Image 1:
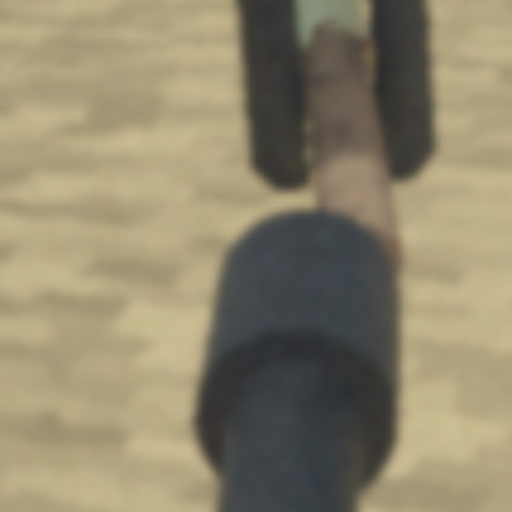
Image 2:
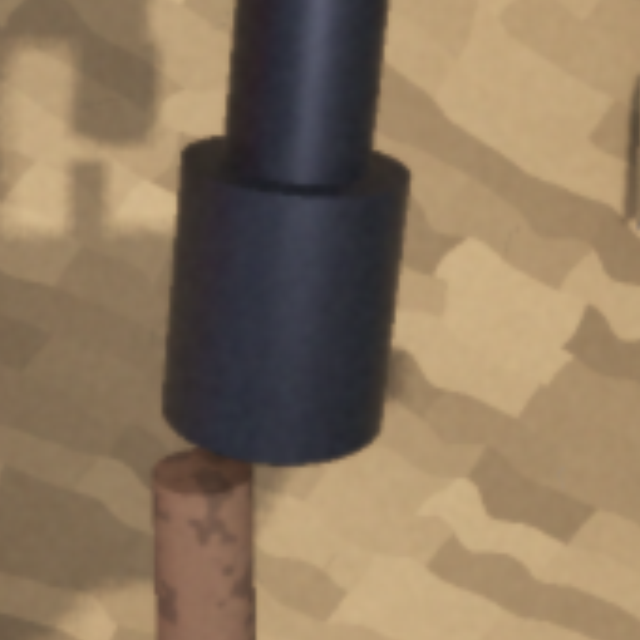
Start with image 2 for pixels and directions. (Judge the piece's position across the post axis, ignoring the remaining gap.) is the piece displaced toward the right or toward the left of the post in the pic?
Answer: toward the right
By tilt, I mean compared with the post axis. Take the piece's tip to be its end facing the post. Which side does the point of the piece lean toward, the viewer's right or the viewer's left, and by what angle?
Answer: The viewer's left, 6°
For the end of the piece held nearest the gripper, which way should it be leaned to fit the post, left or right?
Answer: left
